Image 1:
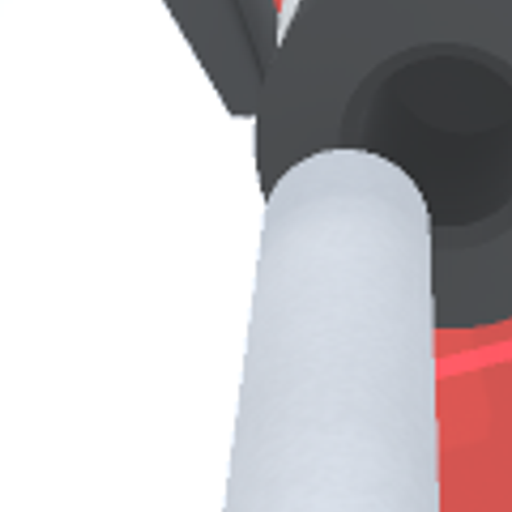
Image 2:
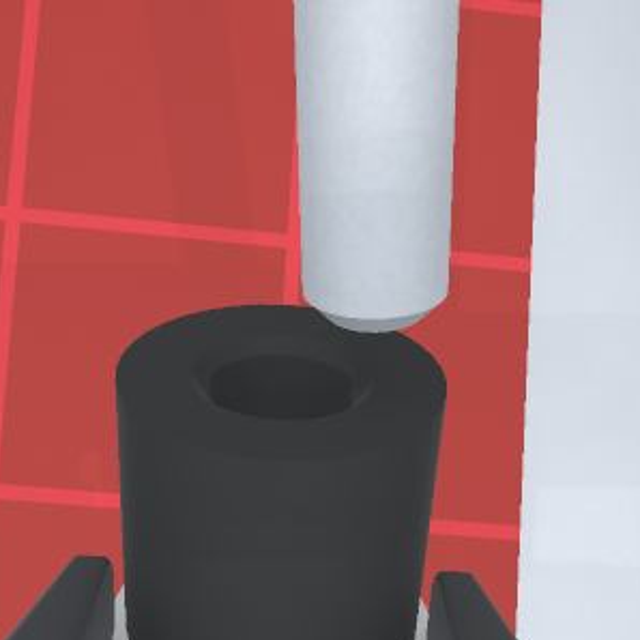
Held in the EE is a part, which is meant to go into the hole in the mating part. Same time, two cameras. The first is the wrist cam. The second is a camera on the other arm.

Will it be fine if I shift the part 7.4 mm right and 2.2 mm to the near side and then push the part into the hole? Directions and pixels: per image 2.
No. That move goes the wrong way. Tilt the part's back end 4.5 degrees right, pivoting on its tip. Shift the part 7.4 mm left and 2.2 mm to the near side. Then slide it straight in.
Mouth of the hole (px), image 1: x=444, y=148
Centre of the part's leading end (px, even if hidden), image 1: x=346, y=222
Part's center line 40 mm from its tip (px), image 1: x=334, y=449
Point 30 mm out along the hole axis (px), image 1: x=412, y=292
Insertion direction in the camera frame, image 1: [0.11, -0.47, 0.87]
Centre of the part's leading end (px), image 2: x=375, y=312
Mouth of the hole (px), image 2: x=281, y=374
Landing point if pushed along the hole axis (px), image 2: x=370, y=368
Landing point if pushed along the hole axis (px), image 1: x=353, y=199
